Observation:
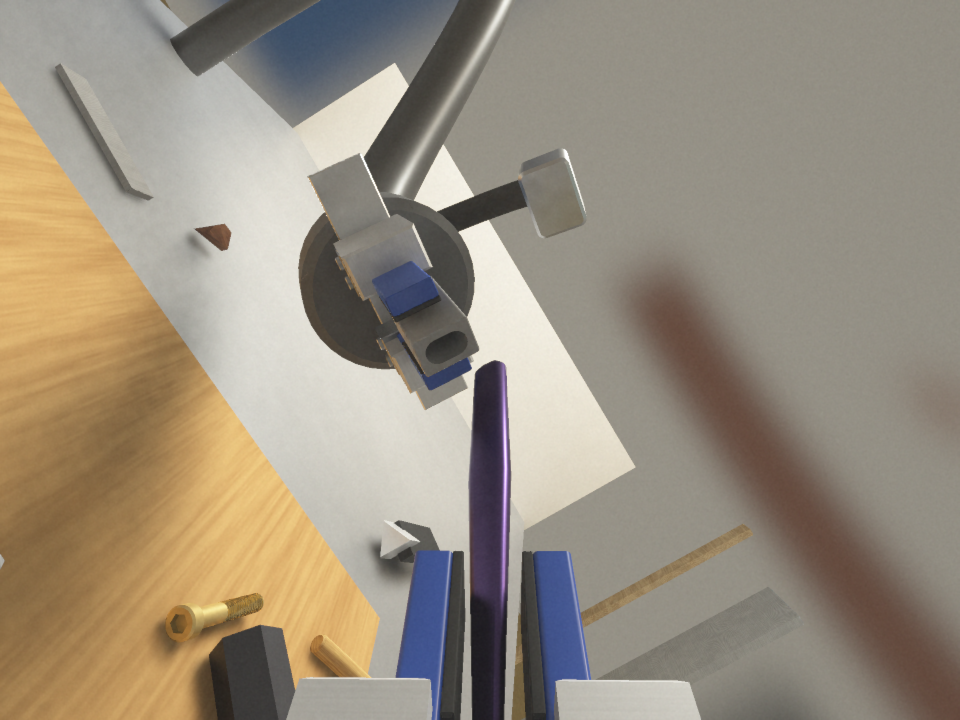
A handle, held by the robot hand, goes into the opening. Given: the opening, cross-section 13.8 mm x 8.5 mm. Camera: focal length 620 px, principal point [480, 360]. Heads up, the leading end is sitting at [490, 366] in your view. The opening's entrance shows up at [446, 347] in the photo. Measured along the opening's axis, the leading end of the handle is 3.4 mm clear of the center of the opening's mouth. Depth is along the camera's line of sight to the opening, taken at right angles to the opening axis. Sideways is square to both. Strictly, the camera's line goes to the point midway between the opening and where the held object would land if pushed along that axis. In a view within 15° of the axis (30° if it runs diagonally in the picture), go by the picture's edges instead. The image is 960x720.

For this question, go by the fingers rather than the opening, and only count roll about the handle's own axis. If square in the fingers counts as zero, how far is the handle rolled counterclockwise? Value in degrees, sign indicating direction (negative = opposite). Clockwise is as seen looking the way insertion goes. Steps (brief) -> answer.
Across its leading end, its midline runs from [481, 370] to [499, 362]
Square in the fingers, that would run from [480, 366] to [500, 366]
So it's rolled about 27° counterclockwise
Answer: 27
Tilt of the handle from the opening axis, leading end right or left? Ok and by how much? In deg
16° right
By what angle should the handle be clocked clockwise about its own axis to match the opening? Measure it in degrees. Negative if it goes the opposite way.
7
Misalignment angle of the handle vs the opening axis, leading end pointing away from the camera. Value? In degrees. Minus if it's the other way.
14
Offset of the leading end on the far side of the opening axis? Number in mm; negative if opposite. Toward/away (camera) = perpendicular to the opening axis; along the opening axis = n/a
13.0
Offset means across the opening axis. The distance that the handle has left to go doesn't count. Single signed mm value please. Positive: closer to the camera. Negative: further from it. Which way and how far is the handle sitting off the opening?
-13.0
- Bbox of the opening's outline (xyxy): [425, 330, 467, 364]
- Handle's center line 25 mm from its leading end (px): [490, 405]
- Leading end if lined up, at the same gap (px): [450, 352]
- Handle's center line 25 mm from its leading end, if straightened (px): [522, 406]
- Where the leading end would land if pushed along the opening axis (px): [486, 361]
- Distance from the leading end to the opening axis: 14.9 mm
